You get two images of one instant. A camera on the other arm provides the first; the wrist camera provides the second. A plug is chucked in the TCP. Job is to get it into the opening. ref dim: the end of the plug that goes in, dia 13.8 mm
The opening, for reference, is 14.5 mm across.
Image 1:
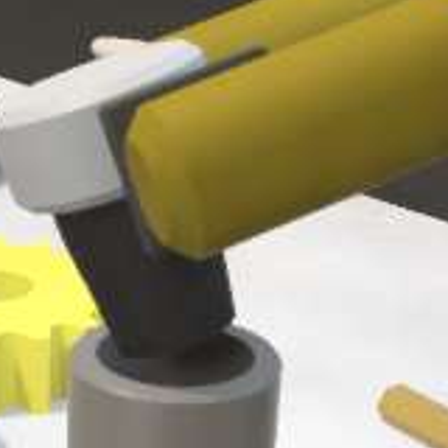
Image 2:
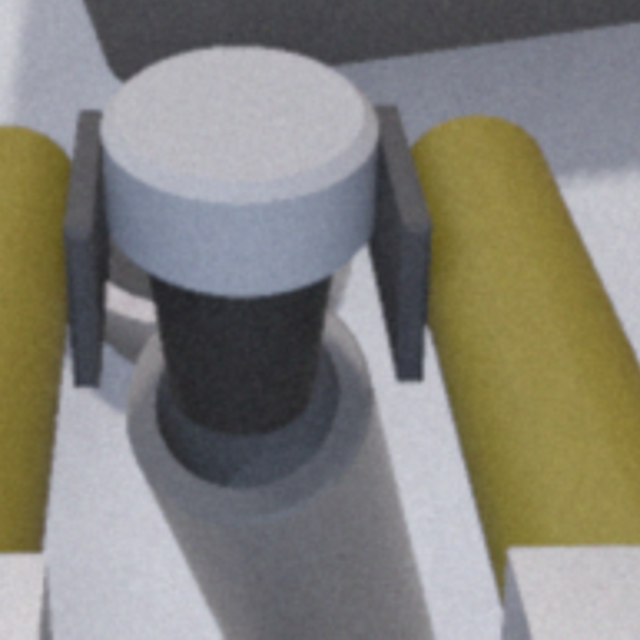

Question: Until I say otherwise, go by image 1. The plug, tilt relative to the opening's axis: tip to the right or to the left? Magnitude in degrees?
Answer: 21° right
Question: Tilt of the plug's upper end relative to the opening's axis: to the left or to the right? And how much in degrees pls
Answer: 21° left
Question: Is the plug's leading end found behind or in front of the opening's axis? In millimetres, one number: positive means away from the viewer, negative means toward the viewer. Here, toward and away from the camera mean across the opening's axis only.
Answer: 0
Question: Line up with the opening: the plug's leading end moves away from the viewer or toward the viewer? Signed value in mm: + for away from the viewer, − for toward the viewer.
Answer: 0
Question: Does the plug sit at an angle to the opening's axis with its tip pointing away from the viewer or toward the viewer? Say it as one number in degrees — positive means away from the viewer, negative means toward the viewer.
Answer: -5
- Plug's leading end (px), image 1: (177, 332)
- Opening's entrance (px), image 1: (175, 353)
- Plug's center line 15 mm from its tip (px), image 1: (123, 174)
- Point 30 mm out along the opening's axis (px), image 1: (191, 17)
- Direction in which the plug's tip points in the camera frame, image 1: [0.32, 0.88, 0.34]
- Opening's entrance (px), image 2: (245, 394)
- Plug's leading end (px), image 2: (240, 380)
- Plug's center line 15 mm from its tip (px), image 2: (239, 215)
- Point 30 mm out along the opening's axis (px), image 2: (158, 152)
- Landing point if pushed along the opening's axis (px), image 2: (246, 394)
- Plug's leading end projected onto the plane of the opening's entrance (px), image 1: (176, 353)
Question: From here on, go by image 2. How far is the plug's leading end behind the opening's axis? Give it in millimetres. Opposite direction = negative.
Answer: 0
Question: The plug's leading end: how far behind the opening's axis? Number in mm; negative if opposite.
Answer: 0
